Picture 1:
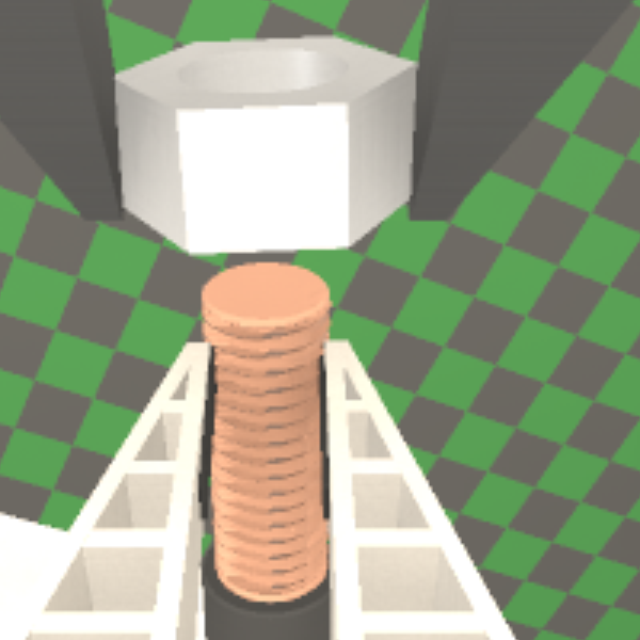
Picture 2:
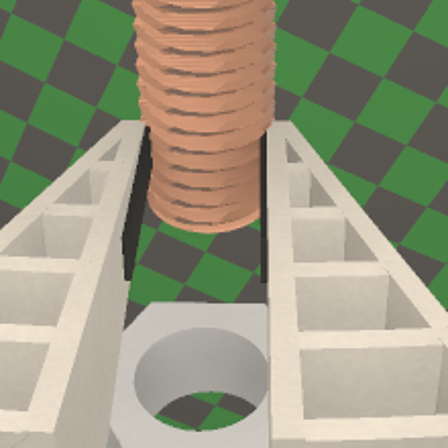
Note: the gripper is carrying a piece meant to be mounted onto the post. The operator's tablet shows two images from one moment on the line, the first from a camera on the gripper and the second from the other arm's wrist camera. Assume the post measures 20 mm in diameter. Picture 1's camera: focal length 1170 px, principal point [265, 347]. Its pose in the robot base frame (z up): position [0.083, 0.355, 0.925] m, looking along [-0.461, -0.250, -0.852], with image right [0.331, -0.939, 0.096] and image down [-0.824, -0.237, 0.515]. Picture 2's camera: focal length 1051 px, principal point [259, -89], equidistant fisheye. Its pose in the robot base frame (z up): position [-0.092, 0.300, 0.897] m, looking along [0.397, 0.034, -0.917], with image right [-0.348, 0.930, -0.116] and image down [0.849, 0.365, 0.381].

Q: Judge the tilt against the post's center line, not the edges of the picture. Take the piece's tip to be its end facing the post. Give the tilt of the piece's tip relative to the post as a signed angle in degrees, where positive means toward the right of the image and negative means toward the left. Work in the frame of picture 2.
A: -2°
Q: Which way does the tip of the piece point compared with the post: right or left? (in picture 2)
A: Left
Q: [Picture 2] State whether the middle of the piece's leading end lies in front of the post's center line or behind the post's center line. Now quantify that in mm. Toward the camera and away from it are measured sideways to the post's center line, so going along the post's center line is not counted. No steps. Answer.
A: 18 mm in front
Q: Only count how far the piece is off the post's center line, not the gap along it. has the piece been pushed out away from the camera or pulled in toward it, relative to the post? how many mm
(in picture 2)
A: pulled in toward the camera, 18 mm
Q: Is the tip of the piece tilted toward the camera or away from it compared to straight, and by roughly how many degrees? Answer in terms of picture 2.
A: Toward the camera, 3°
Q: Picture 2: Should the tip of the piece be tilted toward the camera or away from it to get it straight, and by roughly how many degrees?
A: Away from the camera, 3°
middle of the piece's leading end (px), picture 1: [268, 203]
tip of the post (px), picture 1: [265, 289]
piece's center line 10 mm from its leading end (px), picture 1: [265, 126]
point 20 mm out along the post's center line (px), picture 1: [262, 164]
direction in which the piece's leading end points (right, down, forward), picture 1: [0.04, 0.89, 0.46]
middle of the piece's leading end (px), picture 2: [201, 377]
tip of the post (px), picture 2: [210, 194]
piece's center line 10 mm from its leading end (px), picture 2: [205, 415]
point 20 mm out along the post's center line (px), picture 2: [213, 288]
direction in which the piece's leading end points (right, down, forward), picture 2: [-0.03, -0.90, -0.44]
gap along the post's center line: 22 mm
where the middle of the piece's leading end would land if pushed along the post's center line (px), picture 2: [196, 274]
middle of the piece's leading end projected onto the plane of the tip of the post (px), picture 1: [271, 351]
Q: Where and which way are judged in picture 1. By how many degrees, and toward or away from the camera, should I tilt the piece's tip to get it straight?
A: 3 degrees, away from the camera.
